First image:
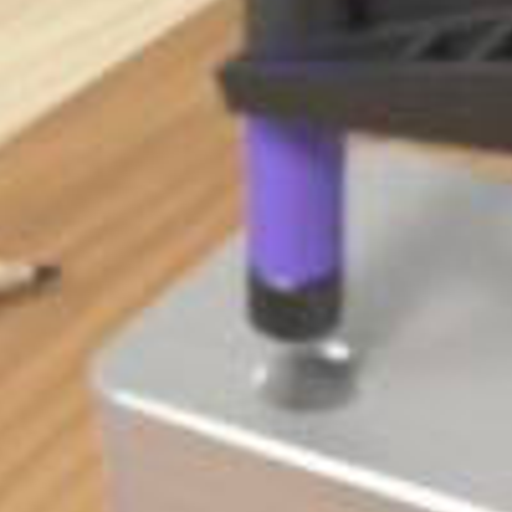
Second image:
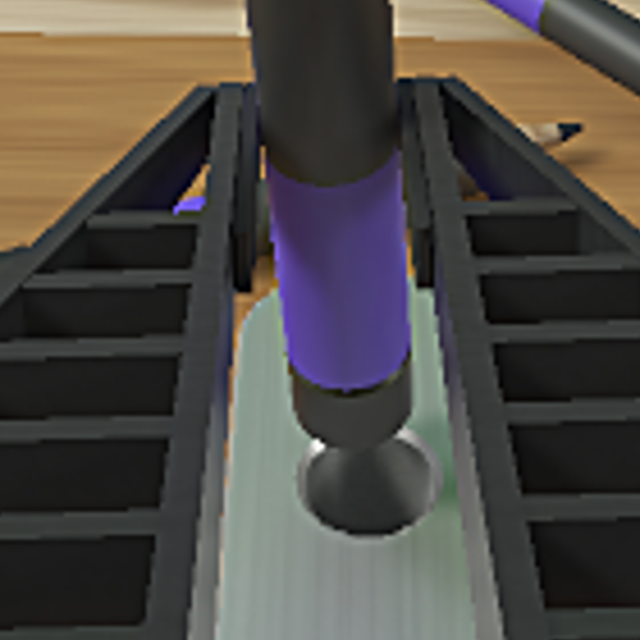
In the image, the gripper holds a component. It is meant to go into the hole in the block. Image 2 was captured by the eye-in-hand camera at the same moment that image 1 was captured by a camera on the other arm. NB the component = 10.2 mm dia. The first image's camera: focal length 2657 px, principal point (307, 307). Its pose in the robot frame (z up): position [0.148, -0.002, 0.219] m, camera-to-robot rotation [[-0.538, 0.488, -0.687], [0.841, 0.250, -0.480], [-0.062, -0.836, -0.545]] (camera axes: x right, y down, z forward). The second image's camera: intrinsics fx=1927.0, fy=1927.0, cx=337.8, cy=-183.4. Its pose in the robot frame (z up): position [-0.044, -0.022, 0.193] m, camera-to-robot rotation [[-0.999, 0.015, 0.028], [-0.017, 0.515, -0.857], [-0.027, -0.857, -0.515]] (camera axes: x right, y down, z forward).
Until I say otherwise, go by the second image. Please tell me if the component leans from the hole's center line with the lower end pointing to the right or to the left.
Right
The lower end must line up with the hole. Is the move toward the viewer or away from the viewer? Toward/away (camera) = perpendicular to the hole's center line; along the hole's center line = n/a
Toward
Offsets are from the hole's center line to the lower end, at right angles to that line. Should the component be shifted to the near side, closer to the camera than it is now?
Yes
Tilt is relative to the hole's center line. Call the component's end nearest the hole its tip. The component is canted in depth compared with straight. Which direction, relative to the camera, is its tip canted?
Away from the camera
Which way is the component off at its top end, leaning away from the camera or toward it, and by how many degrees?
Toward the camera, 6°
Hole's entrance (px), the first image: (312, 378)
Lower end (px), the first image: (295, 319)
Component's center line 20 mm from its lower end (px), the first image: (295, 160)
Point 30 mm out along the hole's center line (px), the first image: (294, 130)
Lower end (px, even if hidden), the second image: (354, 405)
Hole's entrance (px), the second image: (369, 477)
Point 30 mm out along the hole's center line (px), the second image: (362, 212)
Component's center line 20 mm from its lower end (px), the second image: (339, 245)
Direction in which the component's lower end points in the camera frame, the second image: [0.06, 0.80, 0.60]
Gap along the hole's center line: 8 mm
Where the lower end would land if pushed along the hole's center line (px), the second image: (356, 469)
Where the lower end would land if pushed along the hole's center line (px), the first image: (299, 382)
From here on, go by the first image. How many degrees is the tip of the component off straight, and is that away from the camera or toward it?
5°, away from the camera
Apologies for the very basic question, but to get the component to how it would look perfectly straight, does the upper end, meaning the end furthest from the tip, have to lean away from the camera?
Yes
